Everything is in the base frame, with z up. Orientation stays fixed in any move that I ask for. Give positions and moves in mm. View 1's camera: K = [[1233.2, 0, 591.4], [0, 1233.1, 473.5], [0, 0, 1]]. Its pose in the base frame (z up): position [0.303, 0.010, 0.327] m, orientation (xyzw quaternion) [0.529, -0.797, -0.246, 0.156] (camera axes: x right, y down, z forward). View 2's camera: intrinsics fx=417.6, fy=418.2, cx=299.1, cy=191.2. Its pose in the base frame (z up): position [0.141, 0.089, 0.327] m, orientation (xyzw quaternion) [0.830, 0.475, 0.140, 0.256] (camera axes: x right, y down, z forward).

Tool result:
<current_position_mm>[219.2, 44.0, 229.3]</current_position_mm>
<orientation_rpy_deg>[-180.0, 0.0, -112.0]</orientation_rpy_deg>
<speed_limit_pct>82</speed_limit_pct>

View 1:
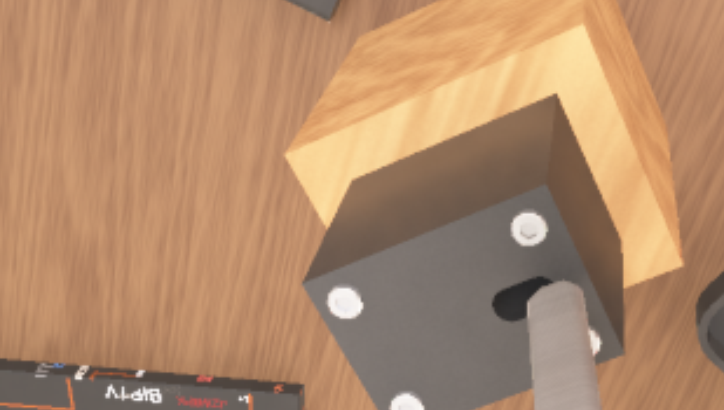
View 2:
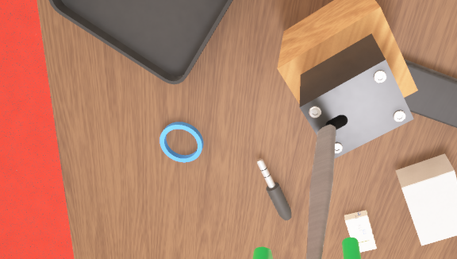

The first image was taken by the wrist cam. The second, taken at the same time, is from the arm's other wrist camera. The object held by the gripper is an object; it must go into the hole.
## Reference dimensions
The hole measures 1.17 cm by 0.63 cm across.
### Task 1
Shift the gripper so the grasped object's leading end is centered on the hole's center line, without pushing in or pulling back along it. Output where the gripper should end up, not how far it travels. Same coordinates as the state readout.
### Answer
[219.4, 49.2, 229.3]
